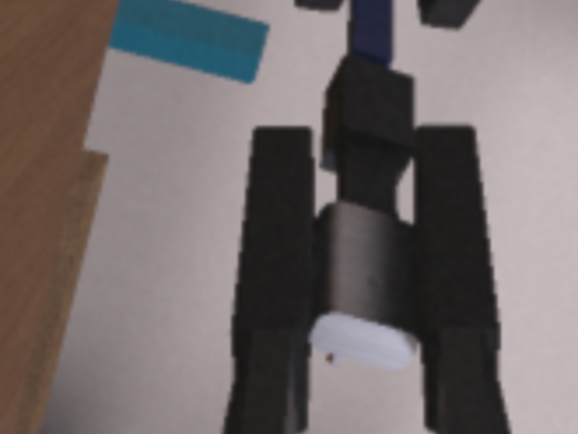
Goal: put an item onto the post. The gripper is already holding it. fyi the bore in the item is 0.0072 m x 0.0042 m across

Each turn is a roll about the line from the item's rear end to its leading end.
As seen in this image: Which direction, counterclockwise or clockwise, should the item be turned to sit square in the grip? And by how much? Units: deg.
counterclockwise, 21.9 degrees

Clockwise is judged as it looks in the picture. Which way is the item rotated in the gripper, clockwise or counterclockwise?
clockwise

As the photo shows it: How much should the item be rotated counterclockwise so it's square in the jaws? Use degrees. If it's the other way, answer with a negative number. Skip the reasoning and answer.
21.9

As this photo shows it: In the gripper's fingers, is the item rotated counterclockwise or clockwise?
clockwise
